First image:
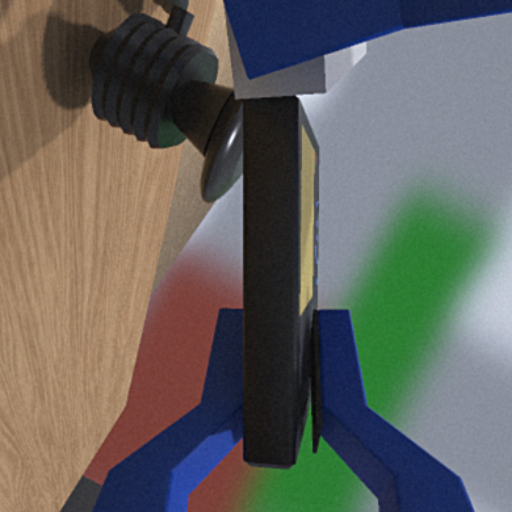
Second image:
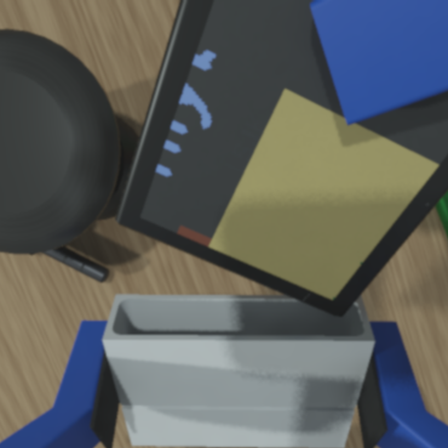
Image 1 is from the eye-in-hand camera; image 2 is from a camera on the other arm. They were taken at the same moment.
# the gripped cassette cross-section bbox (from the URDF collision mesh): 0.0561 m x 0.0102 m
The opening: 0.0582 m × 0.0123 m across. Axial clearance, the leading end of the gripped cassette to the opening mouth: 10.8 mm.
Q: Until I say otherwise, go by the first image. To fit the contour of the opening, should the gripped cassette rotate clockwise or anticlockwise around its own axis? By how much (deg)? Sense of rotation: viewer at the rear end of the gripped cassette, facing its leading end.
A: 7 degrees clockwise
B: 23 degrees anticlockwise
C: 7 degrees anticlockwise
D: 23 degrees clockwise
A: C
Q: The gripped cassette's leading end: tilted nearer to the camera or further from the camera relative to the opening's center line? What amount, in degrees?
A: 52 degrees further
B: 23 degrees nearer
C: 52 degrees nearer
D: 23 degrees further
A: D
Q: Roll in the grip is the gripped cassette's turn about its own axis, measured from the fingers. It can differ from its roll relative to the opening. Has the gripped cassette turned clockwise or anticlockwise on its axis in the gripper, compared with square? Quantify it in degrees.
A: 8 degrees anticlockwise
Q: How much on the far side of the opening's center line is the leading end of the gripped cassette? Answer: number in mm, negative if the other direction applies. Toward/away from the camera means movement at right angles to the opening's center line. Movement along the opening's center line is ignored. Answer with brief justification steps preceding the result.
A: The first image: leading end at (289, 123), opening at (315, 71)
The second image: leading end at (233, 262), opening at (237, 316)
Let g be the gap along the axis, d the offset away from the first image's camera, and s the offset to the right in the first image
s ≈ -6.3 mm
In the first image it looks 10.5 mm out along the axis: 0.99 g - 0.11 d = 10.5
In the second image it looks -0.9 mm across the axis (right is positive): -0.98 d - 0.22 s = -0.9
Solving: g = 10.9 mm, d = 2.3 mm
Answer: 2.3
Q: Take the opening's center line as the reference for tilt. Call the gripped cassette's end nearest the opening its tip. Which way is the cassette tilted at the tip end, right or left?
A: Right
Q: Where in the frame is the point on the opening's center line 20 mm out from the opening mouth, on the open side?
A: (319, 163)
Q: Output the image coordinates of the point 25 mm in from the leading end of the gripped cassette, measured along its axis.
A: (288, 233)
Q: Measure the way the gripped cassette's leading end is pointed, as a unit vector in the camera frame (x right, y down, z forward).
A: [0.00, -1.00, -0.09]
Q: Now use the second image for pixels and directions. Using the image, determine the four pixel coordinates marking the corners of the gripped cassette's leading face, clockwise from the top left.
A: (130, 208), (334, 296), (335, 316), (119, 225)
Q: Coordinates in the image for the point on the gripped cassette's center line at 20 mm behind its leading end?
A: (271, 192)
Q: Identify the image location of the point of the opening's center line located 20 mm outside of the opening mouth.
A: (237, 247)
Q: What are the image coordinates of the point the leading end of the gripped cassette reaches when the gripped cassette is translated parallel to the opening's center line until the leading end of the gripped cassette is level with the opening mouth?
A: (233, 297)
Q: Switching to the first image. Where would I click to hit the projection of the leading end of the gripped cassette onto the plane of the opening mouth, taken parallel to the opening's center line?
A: (285, 72)
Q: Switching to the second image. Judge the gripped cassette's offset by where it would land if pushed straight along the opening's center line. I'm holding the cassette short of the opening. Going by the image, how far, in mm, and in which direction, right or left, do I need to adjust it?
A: 0.9 mm, right
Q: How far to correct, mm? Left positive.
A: -0.9 mm
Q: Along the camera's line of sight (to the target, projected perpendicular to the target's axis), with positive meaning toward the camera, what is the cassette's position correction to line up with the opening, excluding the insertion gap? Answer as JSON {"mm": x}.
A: {"mm": 6.7}
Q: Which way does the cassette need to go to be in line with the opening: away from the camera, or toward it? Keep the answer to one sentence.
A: It needs to go toward the camera.
